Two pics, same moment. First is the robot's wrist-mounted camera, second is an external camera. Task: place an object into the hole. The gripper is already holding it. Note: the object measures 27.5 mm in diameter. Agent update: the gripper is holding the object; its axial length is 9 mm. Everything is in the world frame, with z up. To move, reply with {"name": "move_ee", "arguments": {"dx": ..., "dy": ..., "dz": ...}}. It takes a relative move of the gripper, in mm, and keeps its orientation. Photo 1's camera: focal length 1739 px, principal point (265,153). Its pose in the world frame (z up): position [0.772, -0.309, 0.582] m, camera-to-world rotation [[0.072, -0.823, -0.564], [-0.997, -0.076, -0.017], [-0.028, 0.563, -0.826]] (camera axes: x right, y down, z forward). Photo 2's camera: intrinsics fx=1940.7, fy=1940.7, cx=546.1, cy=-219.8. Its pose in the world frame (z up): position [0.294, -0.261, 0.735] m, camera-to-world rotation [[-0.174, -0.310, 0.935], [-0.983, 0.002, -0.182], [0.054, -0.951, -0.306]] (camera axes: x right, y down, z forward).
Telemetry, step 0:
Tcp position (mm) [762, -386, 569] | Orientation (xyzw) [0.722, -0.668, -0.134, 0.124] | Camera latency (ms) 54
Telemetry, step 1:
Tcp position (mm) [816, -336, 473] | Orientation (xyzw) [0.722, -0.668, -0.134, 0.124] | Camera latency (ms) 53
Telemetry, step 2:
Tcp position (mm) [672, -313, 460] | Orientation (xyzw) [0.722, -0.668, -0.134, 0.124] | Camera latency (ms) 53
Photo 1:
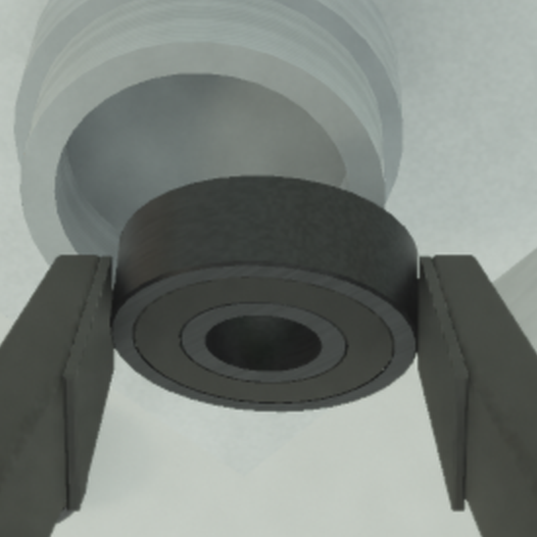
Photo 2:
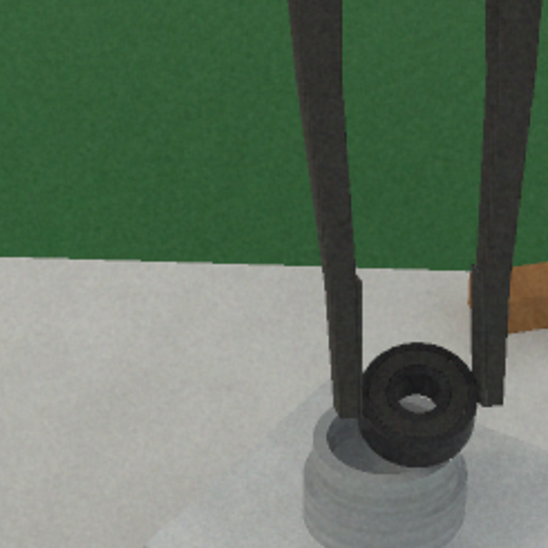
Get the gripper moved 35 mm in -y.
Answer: {"name": "move_ee", "arguments": {"dx": 0, "dy": -35, "dz": 0}}
